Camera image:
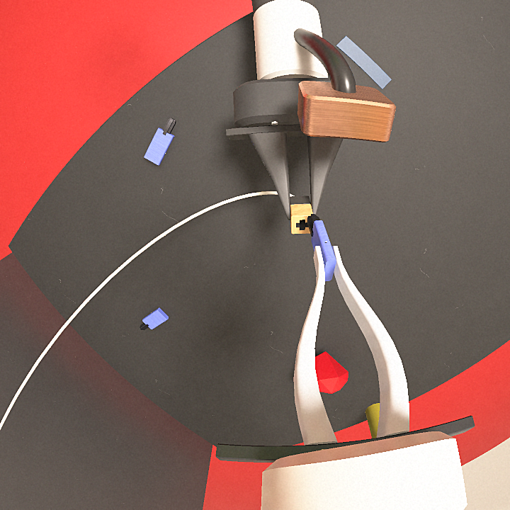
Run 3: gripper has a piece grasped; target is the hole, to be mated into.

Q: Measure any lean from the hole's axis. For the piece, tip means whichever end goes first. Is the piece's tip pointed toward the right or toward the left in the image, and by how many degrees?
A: Toward the left, 5°
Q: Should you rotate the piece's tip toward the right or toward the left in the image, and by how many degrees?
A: Toward the right, 5°
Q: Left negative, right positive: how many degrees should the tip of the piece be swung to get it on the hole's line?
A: 5°
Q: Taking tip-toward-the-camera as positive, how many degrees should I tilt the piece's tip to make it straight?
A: -8 degrees
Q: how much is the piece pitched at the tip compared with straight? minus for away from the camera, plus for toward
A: +8°
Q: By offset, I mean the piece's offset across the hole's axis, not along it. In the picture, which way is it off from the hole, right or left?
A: right
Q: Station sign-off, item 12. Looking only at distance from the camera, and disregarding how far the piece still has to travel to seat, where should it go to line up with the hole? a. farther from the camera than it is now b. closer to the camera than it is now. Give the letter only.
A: a
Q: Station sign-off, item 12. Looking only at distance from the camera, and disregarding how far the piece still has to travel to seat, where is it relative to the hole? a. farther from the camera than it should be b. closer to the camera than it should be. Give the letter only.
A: b
